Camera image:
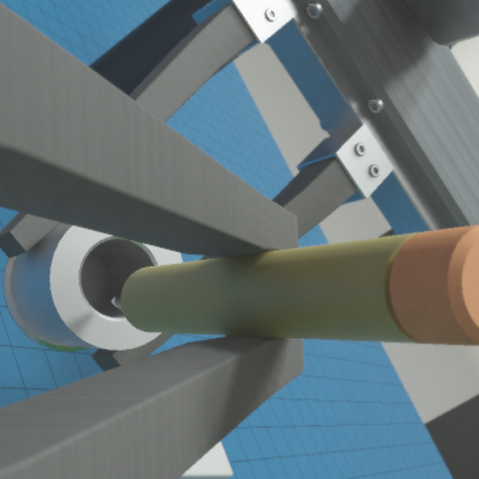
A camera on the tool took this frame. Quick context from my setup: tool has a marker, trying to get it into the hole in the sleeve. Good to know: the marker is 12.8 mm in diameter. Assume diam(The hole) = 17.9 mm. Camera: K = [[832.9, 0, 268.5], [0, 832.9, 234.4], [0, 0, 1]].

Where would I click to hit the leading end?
[114, 301]
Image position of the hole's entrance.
[120, 278]
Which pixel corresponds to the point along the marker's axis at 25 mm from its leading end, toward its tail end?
[162, 299]
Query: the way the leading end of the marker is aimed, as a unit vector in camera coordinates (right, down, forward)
[-0.52, 0.08, 0.85]
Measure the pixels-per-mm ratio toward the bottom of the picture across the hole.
4.5
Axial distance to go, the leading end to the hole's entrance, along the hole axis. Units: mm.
5.0 mm
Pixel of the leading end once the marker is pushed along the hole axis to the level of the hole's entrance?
[106, 301]
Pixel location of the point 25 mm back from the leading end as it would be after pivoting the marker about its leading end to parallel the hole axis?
[162, 299]
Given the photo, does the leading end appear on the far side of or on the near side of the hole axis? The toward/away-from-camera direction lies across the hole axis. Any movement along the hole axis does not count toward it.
near side
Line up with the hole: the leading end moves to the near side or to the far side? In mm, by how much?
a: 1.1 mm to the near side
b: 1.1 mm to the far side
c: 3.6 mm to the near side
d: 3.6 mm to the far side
d
